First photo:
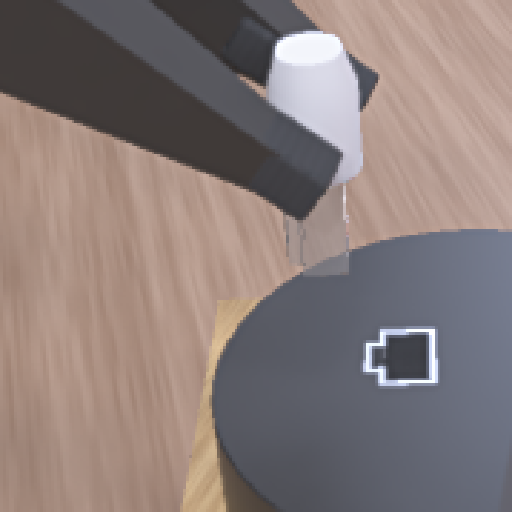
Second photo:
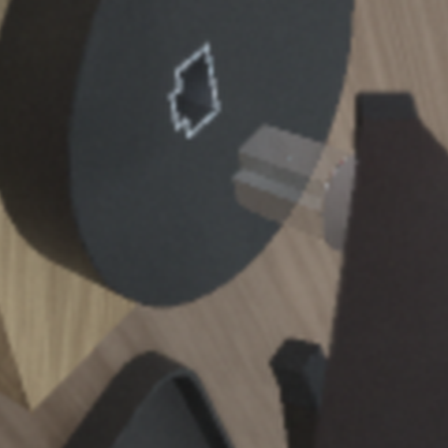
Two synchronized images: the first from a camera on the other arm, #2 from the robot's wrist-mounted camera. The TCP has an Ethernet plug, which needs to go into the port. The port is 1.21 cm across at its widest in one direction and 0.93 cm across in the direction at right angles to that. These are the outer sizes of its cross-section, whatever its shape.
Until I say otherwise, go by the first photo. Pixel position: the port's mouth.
(407, 356)
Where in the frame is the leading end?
(326, 254)
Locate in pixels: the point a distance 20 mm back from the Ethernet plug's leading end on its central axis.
(316, 135)
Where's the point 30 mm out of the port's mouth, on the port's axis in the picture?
(398, 191)
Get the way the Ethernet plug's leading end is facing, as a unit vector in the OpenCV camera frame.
[0.04, 0.84, 0.54]
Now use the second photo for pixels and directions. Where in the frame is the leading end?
(256, 167)
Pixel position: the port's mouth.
(197, 91)
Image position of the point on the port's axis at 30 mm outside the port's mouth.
(354, 143)
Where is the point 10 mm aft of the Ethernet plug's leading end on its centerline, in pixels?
(313, 188)
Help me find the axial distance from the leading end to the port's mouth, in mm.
20
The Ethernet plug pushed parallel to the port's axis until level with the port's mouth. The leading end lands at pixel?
(154, 130)
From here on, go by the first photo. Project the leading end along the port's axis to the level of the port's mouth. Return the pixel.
(335, 359)
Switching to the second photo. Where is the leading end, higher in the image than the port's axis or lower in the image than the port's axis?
lower
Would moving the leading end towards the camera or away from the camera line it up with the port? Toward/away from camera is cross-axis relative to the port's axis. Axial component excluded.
away
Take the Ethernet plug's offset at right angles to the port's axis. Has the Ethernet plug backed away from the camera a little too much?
No
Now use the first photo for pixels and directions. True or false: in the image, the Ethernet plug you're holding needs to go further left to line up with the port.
False
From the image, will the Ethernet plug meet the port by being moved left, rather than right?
No
